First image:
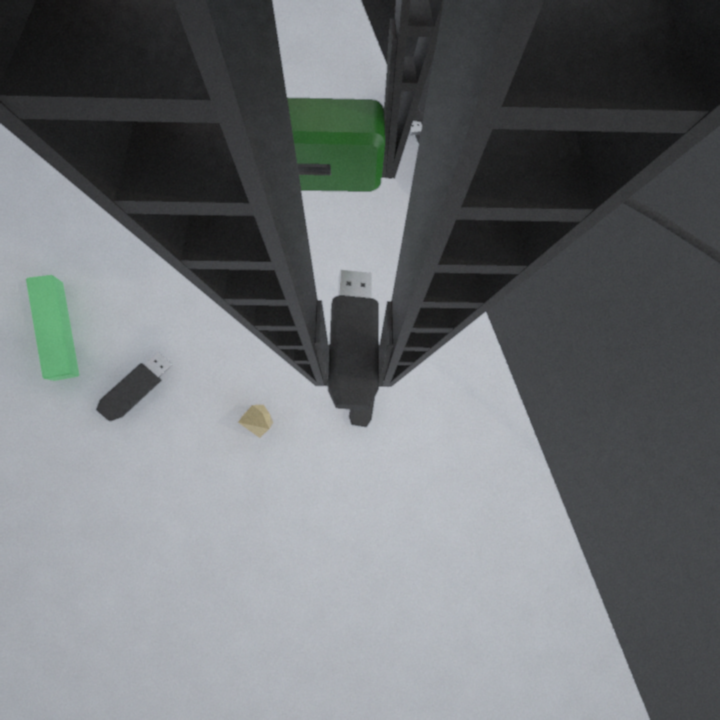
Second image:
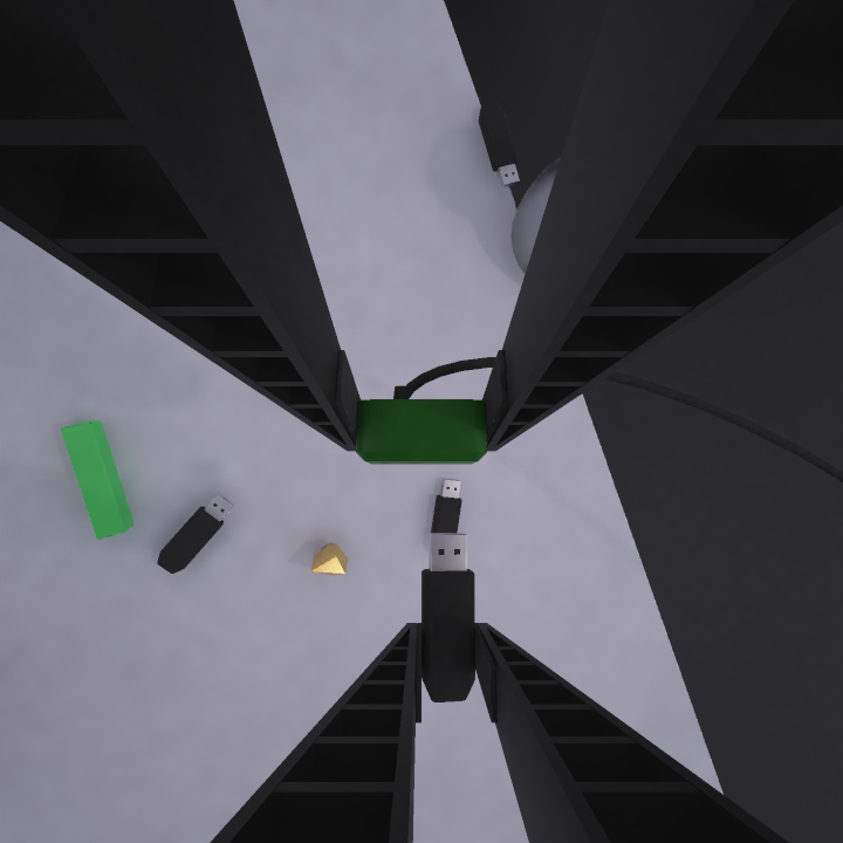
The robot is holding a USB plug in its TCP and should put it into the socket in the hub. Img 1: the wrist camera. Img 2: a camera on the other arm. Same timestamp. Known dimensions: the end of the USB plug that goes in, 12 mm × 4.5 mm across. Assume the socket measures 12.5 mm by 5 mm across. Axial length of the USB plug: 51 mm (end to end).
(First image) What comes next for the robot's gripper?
Turn the USB plug 9° counterclockwise, as seen from its rear end. Shift the USB plug 16.3 mm left and 26.5 mm towards the camera. Then push it straight in.
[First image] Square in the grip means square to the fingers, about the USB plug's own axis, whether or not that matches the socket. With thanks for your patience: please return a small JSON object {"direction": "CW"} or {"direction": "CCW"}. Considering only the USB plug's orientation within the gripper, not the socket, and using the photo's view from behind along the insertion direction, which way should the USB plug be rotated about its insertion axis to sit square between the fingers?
{"direction": "CCW"}
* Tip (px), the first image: (355, 273)
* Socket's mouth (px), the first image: (311, 169)
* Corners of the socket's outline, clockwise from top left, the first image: (291, 163), (330, 163), (331, 175), (294, 174)
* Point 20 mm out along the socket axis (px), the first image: (309, 220)
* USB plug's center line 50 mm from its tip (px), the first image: (352, 404)
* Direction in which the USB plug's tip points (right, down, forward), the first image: [0.01, -0.94, 0.33]
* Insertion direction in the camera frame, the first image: [0.01, -0.95, 0.32]
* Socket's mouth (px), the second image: (400, 462)
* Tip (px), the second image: (447, 533)
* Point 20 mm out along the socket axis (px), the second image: (400, 534)
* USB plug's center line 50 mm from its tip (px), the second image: (447, 693)
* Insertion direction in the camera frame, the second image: [0.00, -0.99, 0.13]
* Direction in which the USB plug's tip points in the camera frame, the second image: [0.01, -0.99, 0.15]
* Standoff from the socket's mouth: 22.4 mm
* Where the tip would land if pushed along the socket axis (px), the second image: (447, 466)
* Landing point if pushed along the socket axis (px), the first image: (355, 223)
